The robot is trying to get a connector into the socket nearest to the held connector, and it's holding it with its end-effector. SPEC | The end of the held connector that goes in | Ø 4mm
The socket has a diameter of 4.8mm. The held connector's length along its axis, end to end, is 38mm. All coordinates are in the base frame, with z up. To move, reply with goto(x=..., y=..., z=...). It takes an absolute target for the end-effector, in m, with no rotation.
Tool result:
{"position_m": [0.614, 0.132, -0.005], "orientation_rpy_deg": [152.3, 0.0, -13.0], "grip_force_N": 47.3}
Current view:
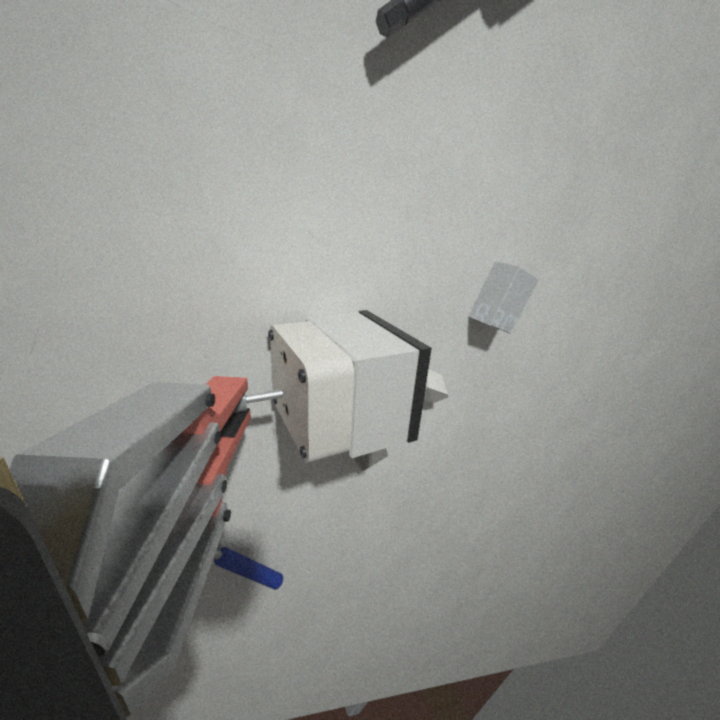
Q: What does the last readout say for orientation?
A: [152.3, 0.0, -13.0]

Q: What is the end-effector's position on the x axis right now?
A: 0.614 m
